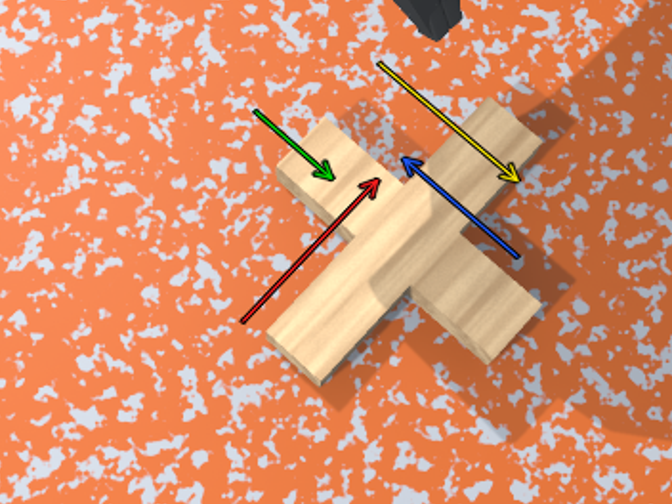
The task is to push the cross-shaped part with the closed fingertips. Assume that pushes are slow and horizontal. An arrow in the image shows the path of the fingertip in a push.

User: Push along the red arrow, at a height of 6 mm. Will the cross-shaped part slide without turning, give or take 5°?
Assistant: No
